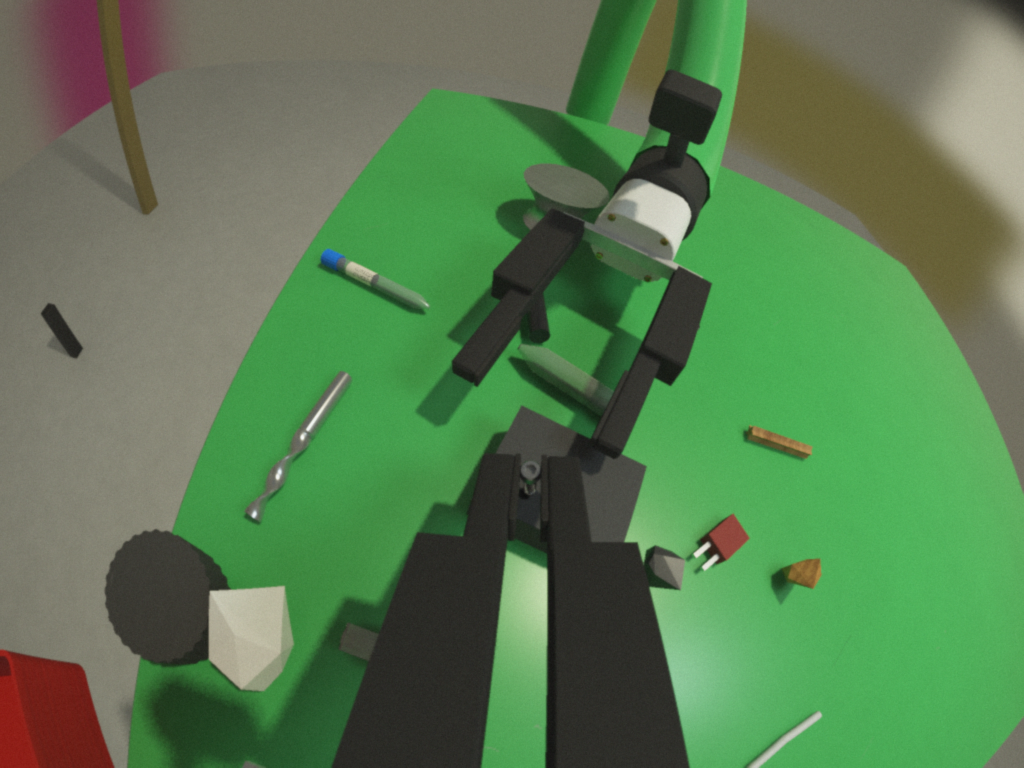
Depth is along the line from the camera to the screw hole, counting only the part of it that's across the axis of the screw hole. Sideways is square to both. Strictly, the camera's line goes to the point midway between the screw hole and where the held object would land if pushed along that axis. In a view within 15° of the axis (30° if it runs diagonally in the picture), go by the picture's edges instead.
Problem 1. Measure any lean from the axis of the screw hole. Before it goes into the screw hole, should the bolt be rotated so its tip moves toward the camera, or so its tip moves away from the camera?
It should be rotated so its tip moves toward the camera.
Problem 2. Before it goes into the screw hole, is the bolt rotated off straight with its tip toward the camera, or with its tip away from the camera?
It's rotated with its tip away from the camera.
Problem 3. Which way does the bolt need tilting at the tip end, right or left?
Left
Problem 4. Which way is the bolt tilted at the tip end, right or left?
Right
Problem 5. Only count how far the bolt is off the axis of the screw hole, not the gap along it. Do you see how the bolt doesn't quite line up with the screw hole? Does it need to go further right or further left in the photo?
It needs to go further left.
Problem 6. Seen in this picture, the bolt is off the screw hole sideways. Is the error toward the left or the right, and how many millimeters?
Toward the right, 0.8 mm
